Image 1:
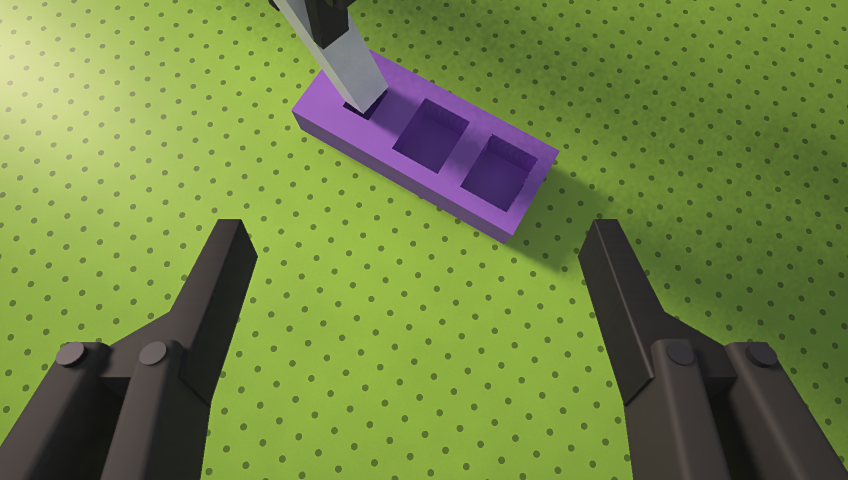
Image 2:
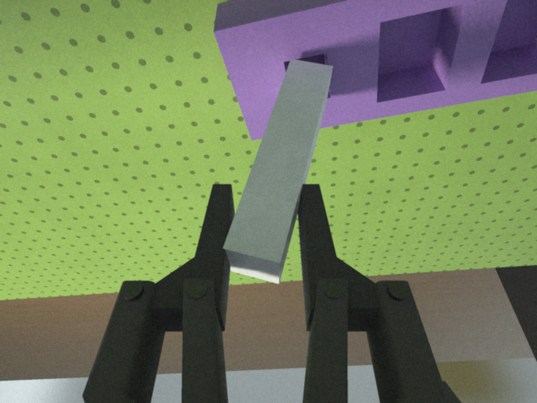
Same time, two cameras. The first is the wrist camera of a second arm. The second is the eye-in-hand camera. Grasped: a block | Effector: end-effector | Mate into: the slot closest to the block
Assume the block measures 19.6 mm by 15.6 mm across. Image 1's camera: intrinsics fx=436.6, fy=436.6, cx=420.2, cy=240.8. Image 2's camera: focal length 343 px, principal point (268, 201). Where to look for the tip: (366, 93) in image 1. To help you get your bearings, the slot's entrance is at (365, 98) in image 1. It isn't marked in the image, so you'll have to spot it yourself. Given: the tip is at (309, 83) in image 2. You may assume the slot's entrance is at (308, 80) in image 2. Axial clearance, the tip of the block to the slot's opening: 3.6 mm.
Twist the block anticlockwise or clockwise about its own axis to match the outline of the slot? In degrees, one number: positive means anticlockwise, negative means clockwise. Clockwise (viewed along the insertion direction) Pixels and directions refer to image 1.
12
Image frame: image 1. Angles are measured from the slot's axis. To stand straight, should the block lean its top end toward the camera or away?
toward
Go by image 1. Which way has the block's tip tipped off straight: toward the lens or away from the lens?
Toward the lens, by 9°.
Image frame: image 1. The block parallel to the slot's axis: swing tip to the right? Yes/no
No
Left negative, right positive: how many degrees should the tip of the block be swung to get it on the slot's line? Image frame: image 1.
-16°
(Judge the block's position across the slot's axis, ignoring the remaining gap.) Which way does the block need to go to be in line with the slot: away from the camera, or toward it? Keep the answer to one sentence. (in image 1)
It needs to go toward the camera.
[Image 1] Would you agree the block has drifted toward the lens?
No
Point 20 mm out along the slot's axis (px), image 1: (361, 76)
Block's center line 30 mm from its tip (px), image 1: (341, 53)
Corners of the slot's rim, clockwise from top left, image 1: (362, 77), (388, 91), (368, 120), (342, 106)
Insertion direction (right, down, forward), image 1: [-0.02, 0.23, 0.97]
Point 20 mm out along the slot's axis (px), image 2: (313, 113)
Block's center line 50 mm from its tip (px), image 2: (276, 190)
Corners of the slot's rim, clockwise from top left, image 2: (283, 62), (326, 52), (330, 97), (292, 104)
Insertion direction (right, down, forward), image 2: [-0.02, -0.80, 0.59]
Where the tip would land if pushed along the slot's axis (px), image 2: (308, 78)
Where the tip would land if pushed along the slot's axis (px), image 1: (367, 97)
